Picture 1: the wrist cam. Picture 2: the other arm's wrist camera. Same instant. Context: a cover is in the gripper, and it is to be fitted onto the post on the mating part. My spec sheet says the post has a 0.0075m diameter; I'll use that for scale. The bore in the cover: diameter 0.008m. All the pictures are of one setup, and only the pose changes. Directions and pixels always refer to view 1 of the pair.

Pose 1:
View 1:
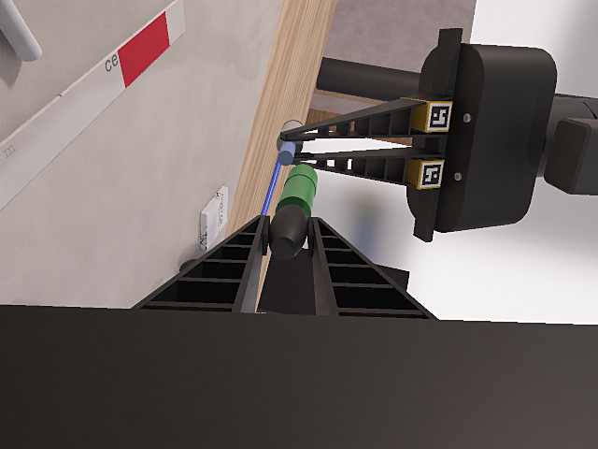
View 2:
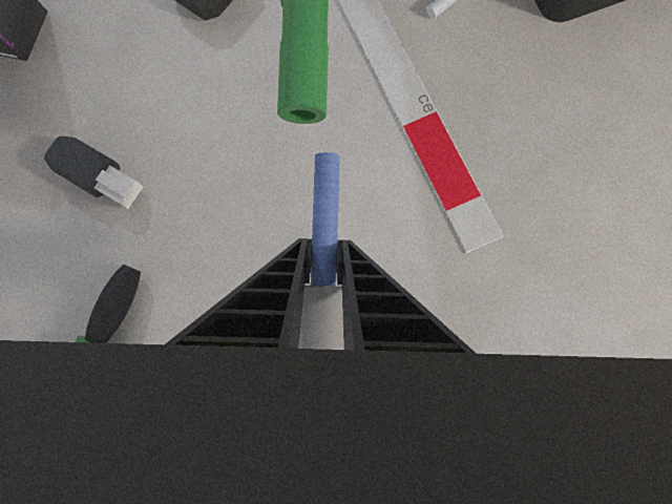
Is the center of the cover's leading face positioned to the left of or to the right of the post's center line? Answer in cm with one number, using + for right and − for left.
0.87

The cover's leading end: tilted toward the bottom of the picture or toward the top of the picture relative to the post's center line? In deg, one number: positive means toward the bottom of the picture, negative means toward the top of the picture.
0

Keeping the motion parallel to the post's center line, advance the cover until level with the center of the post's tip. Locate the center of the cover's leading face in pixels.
[303, 174]

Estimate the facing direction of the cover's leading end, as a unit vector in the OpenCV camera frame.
[0.08, -0.34, 0.94]

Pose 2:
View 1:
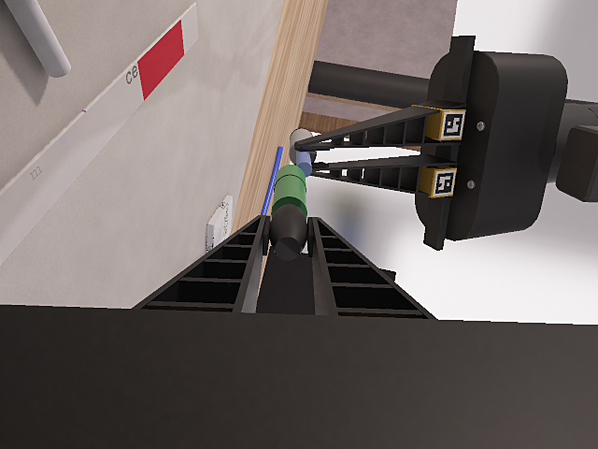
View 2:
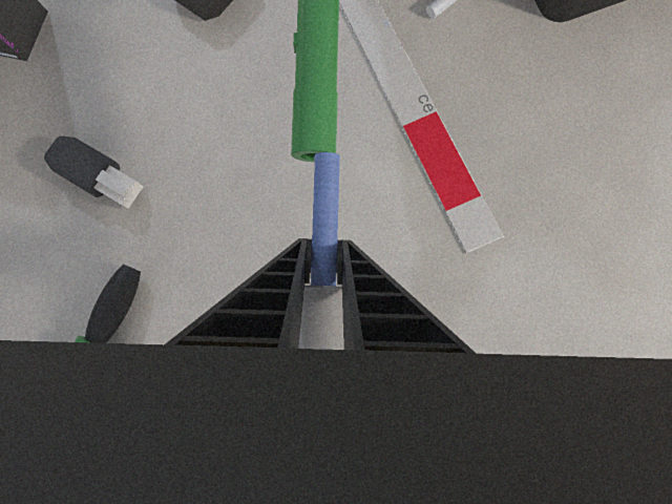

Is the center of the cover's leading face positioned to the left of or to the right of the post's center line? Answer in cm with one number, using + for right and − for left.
-0.64

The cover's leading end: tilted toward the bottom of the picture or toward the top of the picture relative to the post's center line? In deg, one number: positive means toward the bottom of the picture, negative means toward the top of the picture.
0

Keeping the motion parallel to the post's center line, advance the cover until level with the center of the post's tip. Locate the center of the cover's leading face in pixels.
[290, 178]

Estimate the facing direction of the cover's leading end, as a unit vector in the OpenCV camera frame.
[-0.01, -0.34, 0.94]

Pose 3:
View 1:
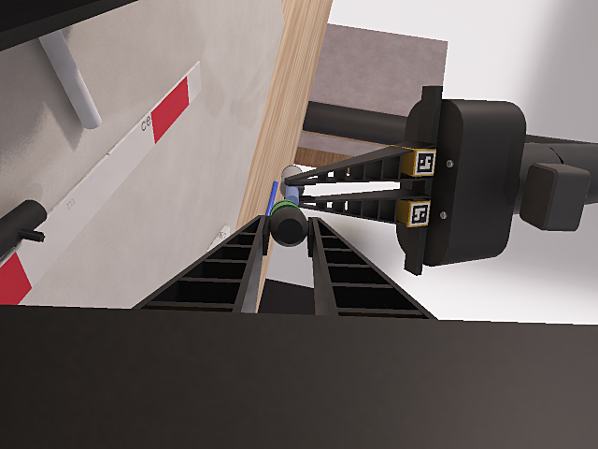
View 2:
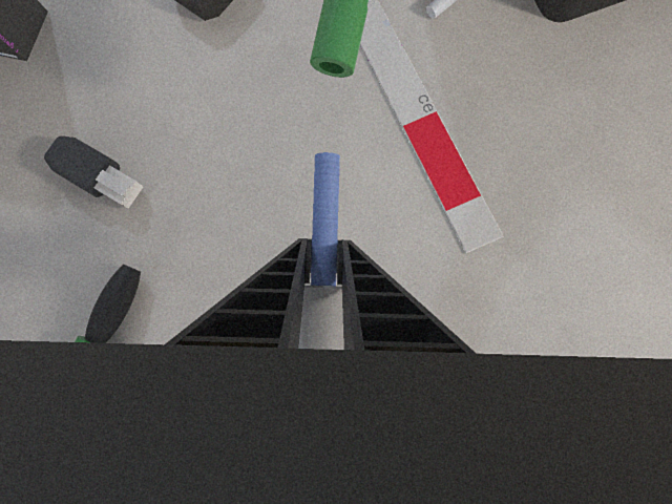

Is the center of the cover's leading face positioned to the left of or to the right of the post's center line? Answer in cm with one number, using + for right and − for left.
-0.32

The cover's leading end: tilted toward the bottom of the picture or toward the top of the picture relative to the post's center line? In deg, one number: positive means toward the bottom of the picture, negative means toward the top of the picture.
11

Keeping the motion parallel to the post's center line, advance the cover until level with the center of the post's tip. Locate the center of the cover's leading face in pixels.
[285, 201]

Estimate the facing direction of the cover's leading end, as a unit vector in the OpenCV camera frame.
[-0.05, -0.09, 1.00]

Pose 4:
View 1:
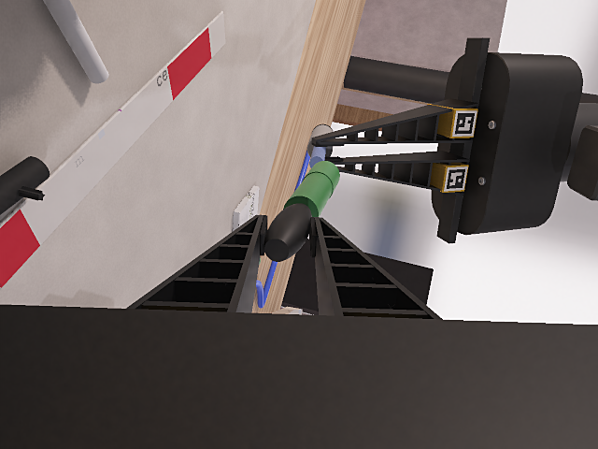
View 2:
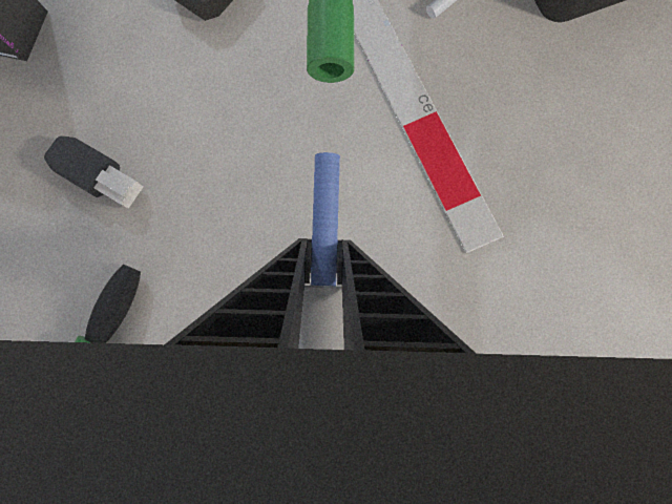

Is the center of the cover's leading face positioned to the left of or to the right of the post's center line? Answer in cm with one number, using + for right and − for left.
0.51

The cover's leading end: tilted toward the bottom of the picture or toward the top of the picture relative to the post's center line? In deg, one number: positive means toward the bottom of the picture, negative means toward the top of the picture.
-1

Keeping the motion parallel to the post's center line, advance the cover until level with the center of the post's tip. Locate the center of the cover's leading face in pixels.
[326, 163]

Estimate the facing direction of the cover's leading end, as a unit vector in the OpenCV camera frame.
[0.22, -0.36, 0.90]

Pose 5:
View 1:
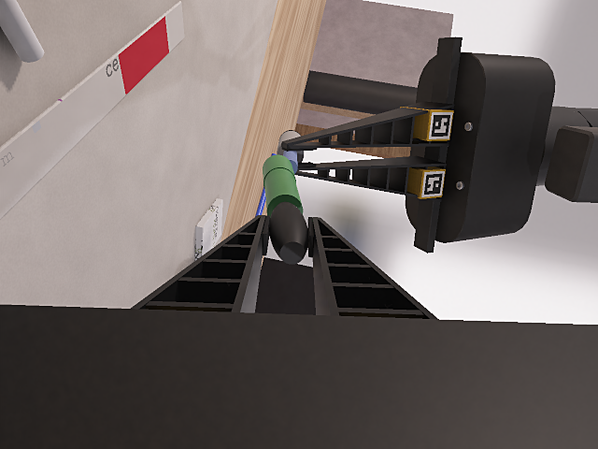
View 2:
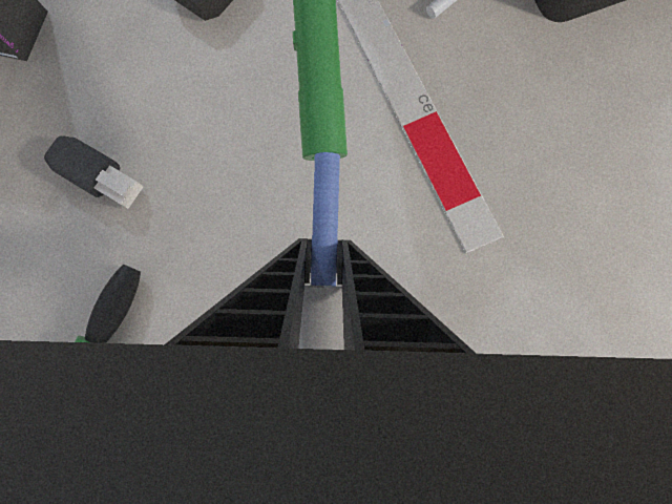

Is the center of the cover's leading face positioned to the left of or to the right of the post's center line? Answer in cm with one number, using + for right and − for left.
-0.56

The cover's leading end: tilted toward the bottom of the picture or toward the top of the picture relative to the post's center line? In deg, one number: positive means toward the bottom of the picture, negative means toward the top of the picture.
-6

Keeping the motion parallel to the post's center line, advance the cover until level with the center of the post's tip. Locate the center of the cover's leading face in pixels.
[277, 168]

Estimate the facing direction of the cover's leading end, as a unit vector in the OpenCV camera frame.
[-0.09, -0.41, 0.91]

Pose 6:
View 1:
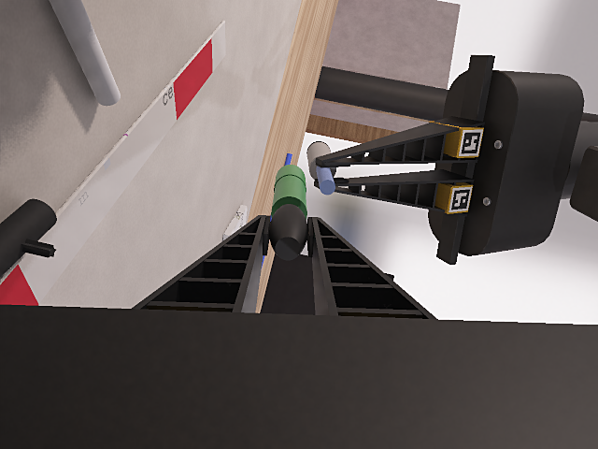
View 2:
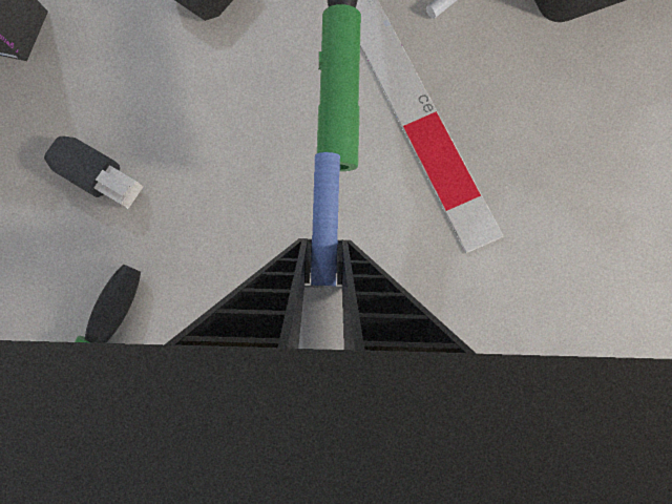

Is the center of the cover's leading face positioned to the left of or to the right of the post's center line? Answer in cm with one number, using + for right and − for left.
-1.76

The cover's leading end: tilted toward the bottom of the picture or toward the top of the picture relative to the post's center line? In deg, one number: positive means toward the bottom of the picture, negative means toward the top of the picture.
0

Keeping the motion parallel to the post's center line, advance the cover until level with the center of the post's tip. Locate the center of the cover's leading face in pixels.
[290, 178]

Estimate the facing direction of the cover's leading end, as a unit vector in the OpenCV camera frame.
[-0.01, -0.34, 0.94]
